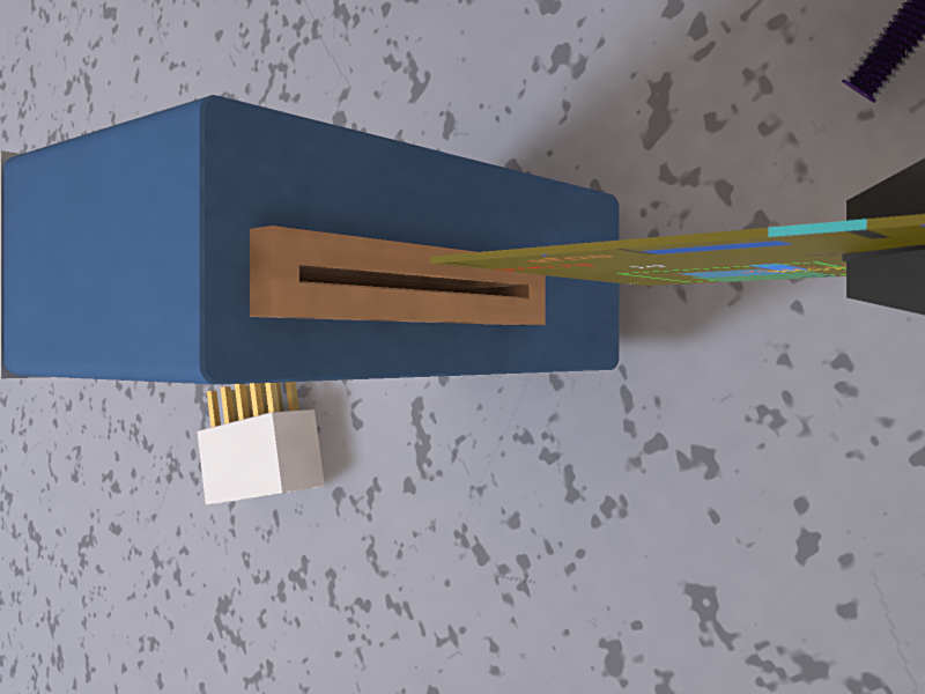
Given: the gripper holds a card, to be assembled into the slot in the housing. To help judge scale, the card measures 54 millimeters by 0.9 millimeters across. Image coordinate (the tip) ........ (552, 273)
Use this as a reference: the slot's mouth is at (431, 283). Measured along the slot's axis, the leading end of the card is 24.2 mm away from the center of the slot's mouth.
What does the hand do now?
It's lined up and straight, so push it straight in.

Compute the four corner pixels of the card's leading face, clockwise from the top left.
(437, 257), (639, 280), (639, 285), (437, 264)

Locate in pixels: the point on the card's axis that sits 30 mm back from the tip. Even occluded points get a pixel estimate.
(749, 261)

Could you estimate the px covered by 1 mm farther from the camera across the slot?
4.0

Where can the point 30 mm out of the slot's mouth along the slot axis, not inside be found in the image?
(586, 274)

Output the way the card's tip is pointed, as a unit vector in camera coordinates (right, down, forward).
[-0.76, 0.00, 0.65]

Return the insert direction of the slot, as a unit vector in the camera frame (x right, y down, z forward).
[-0.76, 0.00, 0.65]

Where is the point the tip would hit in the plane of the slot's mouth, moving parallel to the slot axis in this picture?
(431, 281)

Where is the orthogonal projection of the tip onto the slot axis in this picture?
(553, 276)

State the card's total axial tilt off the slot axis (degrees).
0 degrees
